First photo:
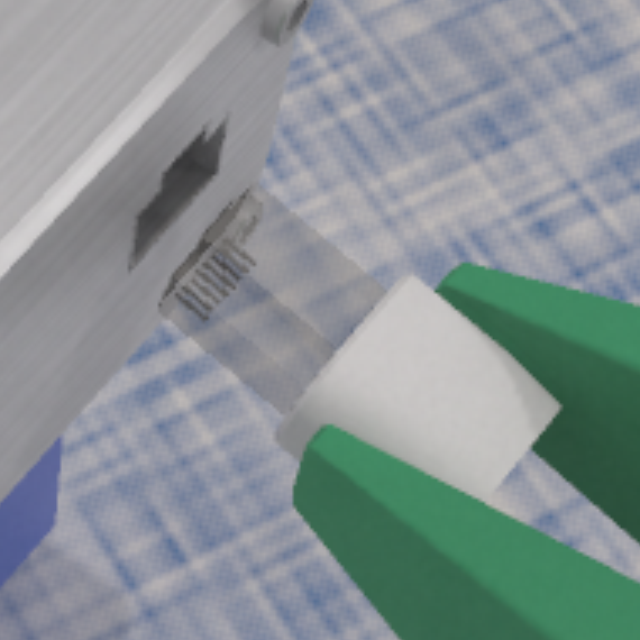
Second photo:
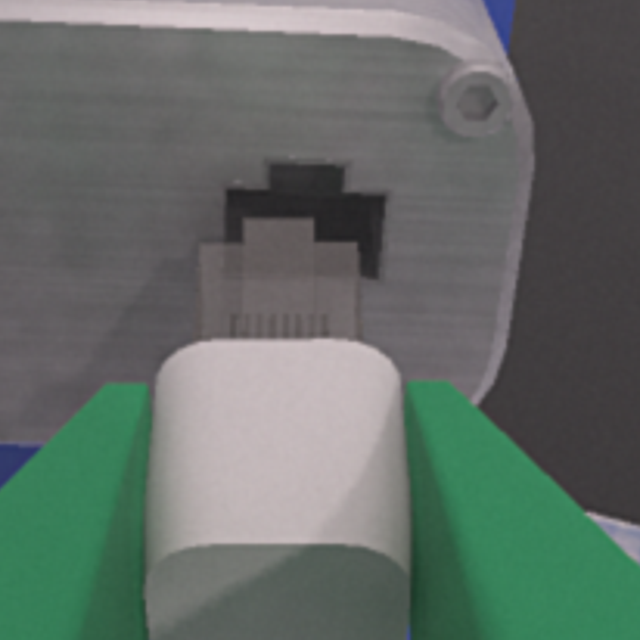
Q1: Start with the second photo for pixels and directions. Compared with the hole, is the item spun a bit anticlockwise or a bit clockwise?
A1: anticlockwise

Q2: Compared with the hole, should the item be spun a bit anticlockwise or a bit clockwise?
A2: clockwise

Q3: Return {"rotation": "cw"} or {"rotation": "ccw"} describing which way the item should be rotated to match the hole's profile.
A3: {"rotation": "cw"}

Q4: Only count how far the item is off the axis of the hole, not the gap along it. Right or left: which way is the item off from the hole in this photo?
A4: It's off to the left.

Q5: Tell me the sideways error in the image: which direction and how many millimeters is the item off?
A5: Left, 2 mm

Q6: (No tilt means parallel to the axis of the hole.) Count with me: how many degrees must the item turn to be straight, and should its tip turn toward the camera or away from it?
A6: 10 degrees, away from the camera.

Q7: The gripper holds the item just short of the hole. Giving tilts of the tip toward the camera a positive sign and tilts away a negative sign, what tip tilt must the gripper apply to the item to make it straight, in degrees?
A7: -10°

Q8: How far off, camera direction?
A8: 1 mm too far from the camera.
